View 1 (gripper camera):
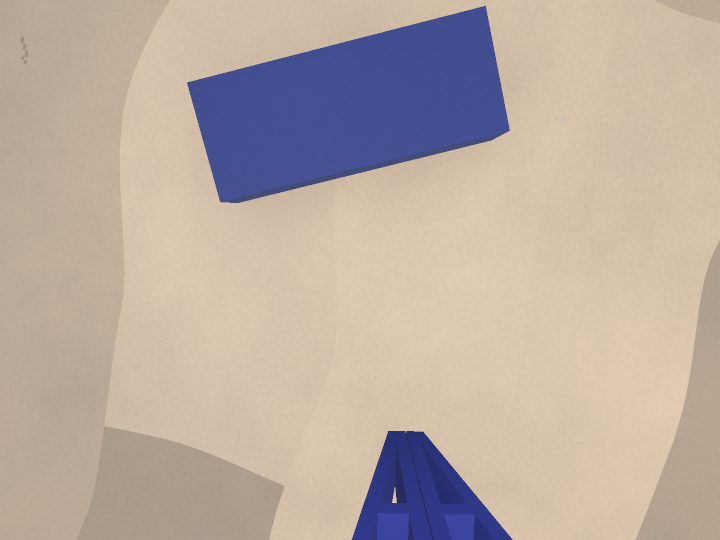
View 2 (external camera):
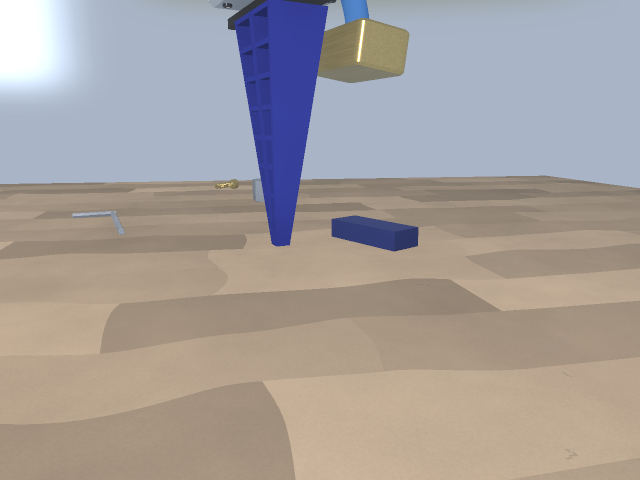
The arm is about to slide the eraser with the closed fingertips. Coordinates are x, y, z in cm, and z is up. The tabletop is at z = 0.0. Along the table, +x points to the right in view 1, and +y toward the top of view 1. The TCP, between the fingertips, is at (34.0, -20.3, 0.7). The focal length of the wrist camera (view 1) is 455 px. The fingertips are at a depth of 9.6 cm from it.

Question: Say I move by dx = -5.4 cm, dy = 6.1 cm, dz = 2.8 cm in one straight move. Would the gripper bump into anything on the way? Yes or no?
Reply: No
